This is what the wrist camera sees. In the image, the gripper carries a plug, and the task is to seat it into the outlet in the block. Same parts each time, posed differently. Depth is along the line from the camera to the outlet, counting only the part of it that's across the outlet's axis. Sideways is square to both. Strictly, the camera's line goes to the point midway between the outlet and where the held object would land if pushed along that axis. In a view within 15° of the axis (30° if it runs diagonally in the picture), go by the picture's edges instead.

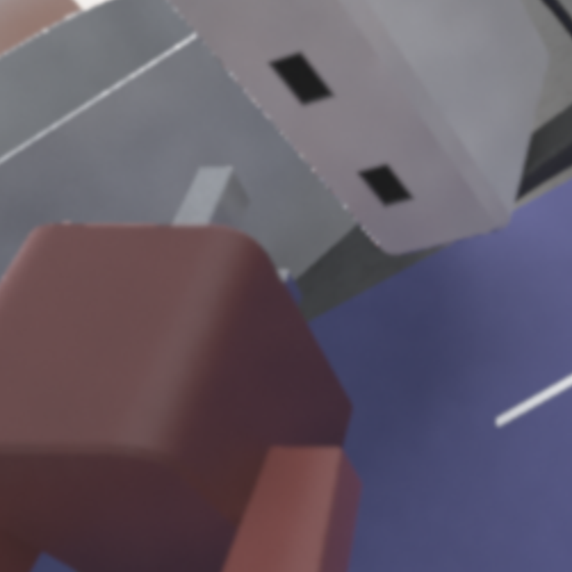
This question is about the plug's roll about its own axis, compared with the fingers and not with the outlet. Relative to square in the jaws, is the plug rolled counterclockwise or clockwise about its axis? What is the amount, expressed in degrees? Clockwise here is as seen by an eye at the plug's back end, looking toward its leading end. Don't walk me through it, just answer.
2° clockwise
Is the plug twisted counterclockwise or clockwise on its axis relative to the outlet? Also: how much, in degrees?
22° clockwise
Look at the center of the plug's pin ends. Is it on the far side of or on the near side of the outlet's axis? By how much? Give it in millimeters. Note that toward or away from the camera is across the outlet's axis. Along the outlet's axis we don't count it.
5 mm to the far side
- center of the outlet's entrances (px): (346, 135)

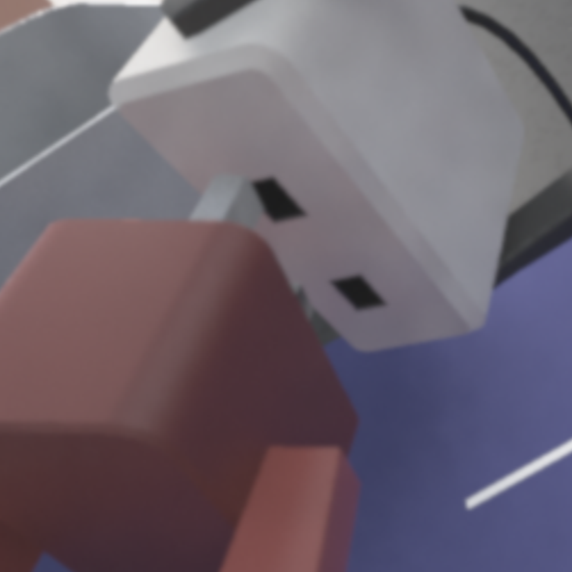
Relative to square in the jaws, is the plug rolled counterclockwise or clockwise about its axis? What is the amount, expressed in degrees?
0°
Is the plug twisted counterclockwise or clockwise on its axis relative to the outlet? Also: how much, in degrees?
17° clockwise
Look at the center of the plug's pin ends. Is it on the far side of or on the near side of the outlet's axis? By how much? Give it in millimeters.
4 mm to the near side
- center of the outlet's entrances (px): (318, 249)

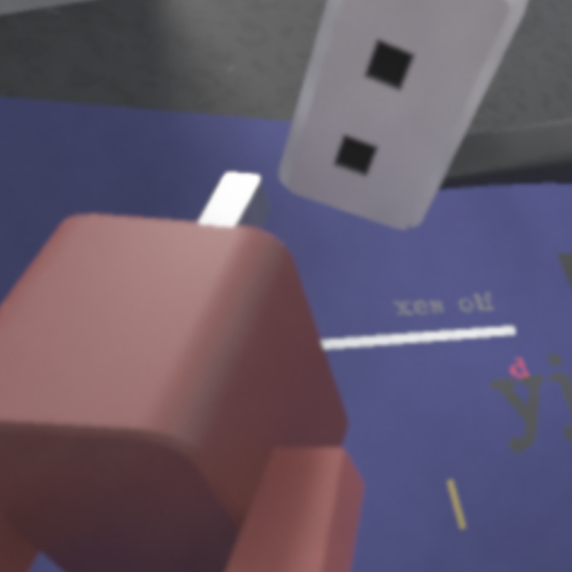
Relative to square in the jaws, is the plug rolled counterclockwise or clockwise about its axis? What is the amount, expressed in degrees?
6° clockwise
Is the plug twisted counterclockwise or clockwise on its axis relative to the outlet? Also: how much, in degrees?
23° counterclockwise
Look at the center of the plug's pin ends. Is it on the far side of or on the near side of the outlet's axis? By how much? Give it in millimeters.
4 mm to the far side
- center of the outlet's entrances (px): (371, 113)
